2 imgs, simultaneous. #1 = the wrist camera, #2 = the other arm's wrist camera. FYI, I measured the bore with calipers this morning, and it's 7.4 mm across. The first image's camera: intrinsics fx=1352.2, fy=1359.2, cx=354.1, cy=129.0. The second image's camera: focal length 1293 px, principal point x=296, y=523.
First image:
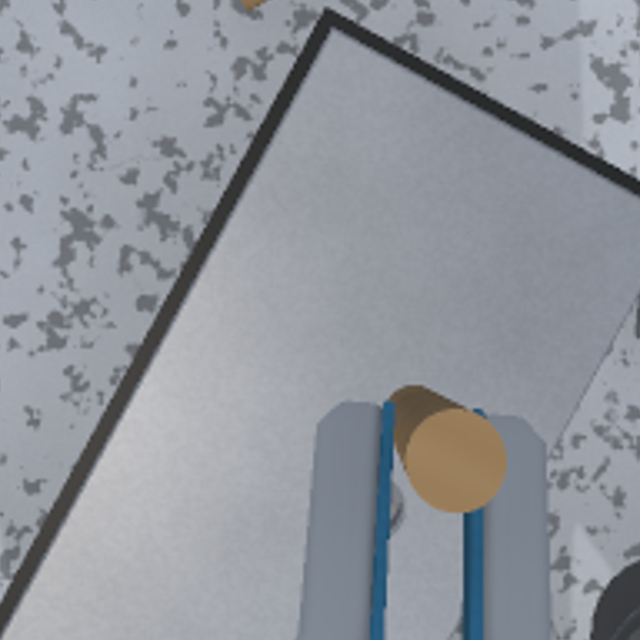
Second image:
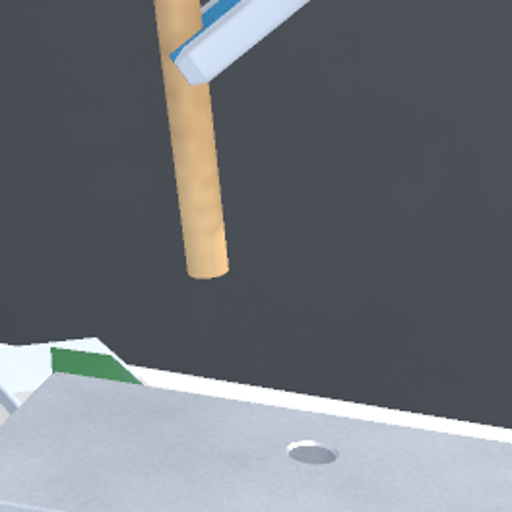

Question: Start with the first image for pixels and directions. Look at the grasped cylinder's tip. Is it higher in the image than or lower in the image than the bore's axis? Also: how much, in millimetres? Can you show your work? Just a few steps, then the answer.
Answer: Leading end at x=414, y=415, bore at x=370, y=508
Gap along the axis ≈ 28.1 mm
Pushed straight in, it lands at x=403, y=363
Its miss has a component of 144.5 px up in the image
Scale that way ≈ 8.36 px/mm
Offset = 144.5 / 8.36 = 17.3 mm
=> 17.3 mm higher

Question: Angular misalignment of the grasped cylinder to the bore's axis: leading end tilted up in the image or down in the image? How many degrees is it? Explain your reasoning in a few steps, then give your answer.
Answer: Leading end at x=414, y=415
50 mm back along its center line: x=448, y=452
If it were straight, that would be at x=451, y=590
The difference has a component of 134.4 px up in the image
At about 16.06 px/mm, that's 134.4 / 16.06 = 8.4 mm
Its back end leans asin(8.4 / 50) = 10° that way, so its leading end points down in the image
=> 10 degrees down

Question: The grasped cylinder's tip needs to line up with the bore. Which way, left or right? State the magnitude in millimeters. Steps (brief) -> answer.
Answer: Leading end at x=414, y=415, bore at x=370, y=508
Gap along the axis ≈ 28.1 mm
Pushed straight in, it lands at x=403, y=363
Its miss has a component of 32.3 px right
Scale that way ≈ 8.33 px/mm
Offset = 32.3 / 8.33 = 3.9 mm
=> 3.9 mm left
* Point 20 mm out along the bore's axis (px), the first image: x=373, y=563
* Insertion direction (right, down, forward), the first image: [0.00, -0.01, 1.00]
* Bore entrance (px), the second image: x=312, y=452
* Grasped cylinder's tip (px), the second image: x=208, y=271
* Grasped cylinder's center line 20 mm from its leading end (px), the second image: x=191, y=130
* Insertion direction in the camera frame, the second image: [-0.08, 0.88, 0.47]
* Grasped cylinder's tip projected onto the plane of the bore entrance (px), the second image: x=198, y=448

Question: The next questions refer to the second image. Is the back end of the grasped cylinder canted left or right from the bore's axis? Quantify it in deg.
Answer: 9 degrees left

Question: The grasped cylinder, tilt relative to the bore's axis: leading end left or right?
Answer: Right
